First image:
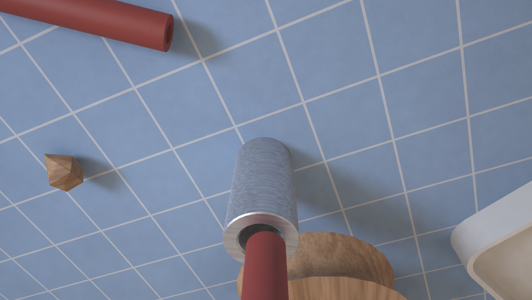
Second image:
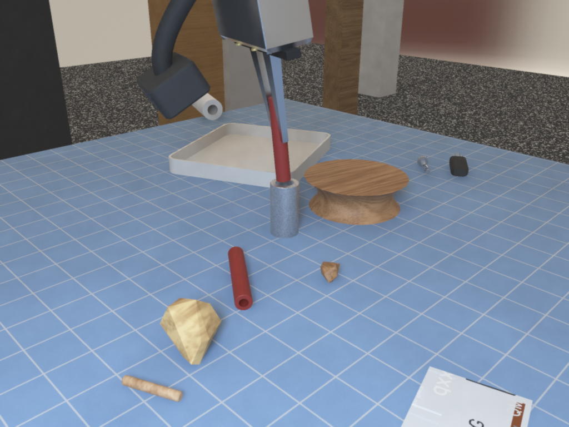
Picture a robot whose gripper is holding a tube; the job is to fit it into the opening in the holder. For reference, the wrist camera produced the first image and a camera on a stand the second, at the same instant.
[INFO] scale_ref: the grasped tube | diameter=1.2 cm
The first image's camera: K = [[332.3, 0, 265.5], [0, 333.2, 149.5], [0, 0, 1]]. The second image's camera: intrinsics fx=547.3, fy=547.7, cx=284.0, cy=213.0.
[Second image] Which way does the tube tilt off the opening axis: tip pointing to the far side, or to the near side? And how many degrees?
2° to the far side

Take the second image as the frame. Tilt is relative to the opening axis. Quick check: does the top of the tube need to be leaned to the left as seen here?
No.

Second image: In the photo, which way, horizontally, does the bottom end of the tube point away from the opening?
Right

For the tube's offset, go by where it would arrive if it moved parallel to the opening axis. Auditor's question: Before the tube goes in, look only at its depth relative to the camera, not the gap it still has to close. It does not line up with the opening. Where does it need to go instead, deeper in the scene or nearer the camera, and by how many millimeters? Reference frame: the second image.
Nearer the camera, 1.3 mm
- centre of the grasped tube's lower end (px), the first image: (265, 246)
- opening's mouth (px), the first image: (260, 242)
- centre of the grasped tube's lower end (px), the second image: (283, 179)
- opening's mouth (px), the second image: (284, 182)
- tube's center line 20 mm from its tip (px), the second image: (281, 156)
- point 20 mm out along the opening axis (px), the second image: (284, 159)
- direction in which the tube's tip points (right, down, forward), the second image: [0.08, 0.89, 0.44]
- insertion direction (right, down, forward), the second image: [0.00, 0.91, 0.41]
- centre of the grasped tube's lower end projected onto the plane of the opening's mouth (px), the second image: (283, 181)
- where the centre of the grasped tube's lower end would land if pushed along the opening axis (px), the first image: (266, 241)
